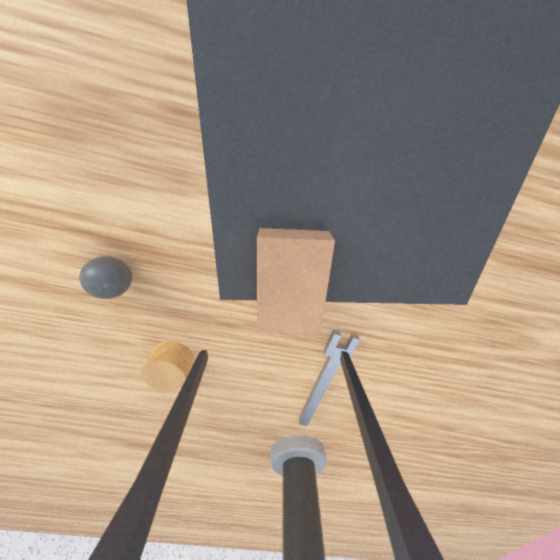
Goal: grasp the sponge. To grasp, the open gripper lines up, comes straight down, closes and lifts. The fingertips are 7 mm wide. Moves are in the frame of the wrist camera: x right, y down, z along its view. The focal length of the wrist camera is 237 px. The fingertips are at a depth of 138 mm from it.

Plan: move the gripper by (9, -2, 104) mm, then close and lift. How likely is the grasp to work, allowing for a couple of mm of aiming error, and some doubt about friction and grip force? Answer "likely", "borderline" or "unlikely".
likely

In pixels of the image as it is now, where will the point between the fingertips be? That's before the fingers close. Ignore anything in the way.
(285, 320)

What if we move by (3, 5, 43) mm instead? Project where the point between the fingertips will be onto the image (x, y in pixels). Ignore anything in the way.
(279, 342)

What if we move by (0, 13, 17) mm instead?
(274, 365)
